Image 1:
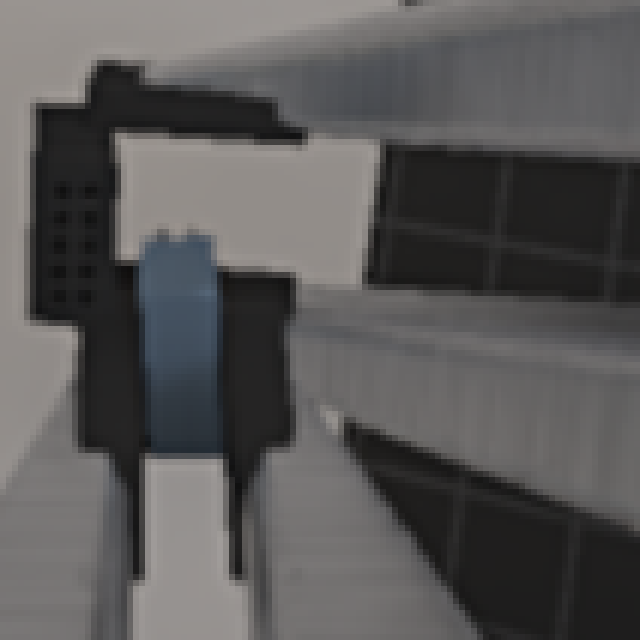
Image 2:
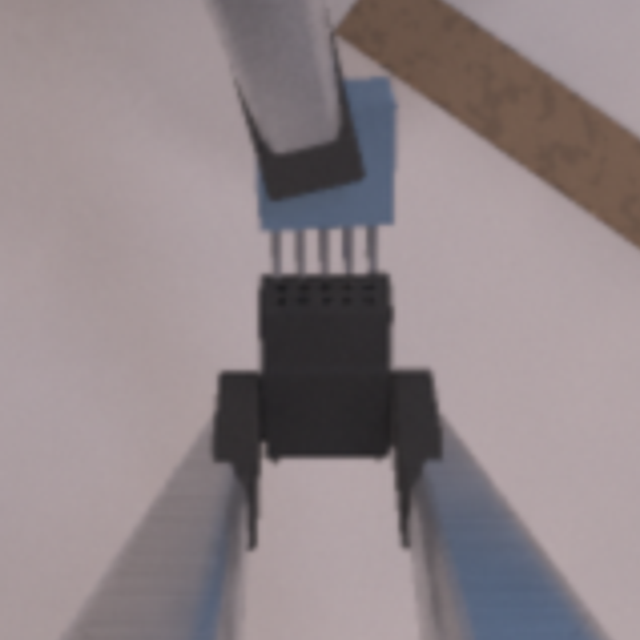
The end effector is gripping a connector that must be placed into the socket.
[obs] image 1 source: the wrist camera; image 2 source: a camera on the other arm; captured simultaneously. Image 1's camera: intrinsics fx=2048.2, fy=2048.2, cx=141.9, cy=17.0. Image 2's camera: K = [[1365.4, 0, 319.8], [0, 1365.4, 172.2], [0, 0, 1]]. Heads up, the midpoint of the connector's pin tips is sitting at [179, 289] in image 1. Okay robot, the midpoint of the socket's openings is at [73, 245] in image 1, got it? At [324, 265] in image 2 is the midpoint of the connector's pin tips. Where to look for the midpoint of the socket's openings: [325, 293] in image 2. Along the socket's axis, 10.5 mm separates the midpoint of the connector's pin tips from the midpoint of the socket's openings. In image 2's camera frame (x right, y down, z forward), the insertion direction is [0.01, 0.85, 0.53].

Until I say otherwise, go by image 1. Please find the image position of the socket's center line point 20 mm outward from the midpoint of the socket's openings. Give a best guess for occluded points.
[79, 323]
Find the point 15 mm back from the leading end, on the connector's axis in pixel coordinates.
[181, 351]
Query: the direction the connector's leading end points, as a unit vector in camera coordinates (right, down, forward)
[0.00, -0.20, 0.98]
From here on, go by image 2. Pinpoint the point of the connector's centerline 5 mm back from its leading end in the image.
[324, 225]
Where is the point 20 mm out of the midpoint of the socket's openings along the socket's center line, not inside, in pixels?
[324, 146]
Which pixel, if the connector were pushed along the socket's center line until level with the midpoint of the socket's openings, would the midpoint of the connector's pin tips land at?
[324, 342]
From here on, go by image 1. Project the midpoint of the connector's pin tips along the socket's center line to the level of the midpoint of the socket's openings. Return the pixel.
[170, 250]
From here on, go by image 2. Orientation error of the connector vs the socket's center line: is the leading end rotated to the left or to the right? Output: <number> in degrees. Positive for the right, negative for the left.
0
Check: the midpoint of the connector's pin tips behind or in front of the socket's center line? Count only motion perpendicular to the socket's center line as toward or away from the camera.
In front
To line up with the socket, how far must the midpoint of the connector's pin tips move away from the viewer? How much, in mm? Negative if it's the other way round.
+9.0
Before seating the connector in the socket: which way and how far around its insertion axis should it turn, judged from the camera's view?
clockwise 5°
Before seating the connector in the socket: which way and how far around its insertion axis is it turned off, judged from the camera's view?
counterclockwise 5°
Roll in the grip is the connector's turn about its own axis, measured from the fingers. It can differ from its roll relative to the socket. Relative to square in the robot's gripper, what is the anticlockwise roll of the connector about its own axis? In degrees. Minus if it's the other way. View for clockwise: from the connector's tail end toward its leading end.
+1
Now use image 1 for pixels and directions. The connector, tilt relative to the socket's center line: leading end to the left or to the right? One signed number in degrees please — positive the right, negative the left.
+3
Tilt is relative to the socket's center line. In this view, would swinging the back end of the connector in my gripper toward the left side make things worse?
Yes
